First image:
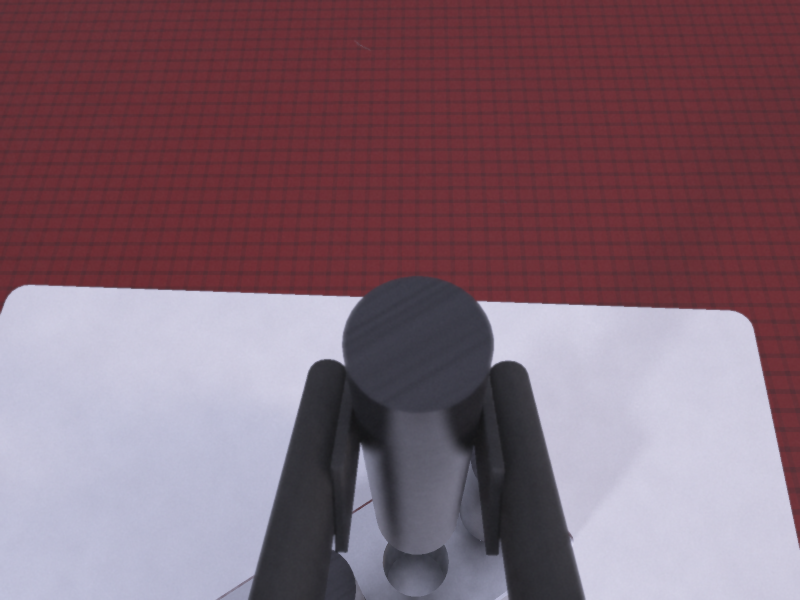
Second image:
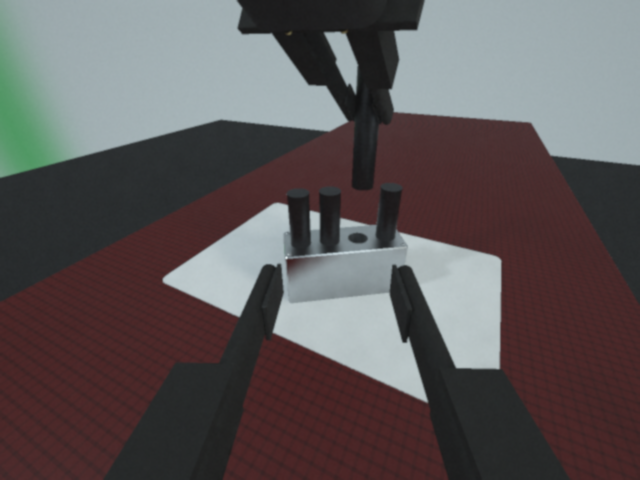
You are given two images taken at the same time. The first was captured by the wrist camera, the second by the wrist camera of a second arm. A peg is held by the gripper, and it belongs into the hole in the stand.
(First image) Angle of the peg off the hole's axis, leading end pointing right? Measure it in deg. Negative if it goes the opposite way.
0
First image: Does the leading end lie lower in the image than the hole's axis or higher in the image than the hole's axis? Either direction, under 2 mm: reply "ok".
higher
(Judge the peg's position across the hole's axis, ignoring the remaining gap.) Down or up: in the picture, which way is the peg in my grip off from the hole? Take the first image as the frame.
up
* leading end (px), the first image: (416, 511)
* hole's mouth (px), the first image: (415, 561)
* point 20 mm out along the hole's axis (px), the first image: (415, 550)
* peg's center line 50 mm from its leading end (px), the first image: (417, 458)
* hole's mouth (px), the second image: (357, 238)
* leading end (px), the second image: (362, 186)
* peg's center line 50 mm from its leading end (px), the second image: (365, 138)
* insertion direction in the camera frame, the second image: [0.00, 0.84, 0.54]
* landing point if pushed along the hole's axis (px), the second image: (358, 237)
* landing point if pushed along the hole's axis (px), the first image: (416, 554)
